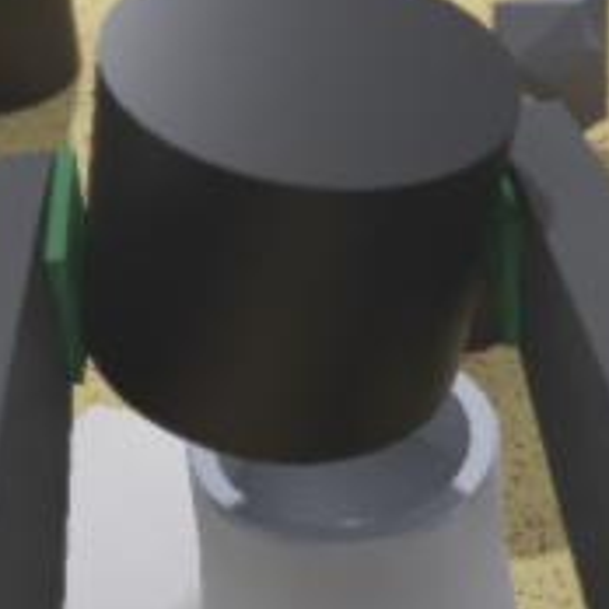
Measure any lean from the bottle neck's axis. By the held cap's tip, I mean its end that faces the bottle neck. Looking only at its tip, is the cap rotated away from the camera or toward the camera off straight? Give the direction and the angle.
Away from the camera, 5°

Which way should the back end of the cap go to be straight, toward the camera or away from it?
Away from the camera, by 5°.

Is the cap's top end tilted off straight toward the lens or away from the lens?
Toward the lens, 5 degrees.

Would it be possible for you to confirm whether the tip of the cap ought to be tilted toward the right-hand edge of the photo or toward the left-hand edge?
It ought to be tilted toward the right-hand edge.

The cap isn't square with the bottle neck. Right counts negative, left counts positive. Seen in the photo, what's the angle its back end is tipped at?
-12°

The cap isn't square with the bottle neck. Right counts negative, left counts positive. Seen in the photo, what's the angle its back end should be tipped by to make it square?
12°

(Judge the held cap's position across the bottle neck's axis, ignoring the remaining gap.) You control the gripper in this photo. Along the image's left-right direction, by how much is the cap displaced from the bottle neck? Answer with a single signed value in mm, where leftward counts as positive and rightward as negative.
+5.6 mm

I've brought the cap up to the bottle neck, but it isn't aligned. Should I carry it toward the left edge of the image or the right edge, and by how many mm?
The right edge, 5.6 mm

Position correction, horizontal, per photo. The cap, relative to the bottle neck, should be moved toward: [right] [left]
Right
